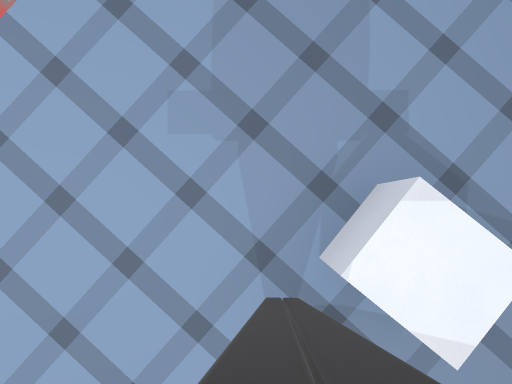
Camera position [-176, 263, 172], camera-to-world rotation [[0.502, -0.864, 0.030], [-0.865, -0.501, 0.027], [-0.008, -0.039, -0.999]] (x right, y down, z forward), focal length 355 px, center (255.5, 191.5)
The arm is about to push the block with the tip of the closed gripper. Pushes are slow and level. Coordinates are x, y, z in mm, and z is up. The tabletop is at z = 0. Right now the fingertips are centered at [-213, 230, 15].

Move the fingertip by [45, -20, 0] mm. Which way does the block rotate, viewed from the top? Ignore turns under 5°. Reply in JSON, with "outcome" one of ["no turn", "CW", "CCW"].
{"outcome": "CW"}

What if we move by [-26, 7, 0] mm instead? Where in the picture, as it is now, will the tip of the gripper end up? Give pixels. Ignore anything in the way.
[237, 361]

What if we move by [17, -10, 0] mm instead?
[320, 295]

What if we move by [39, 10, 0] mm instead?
[306, 228]

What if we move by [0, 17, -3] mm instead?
[248, 296]
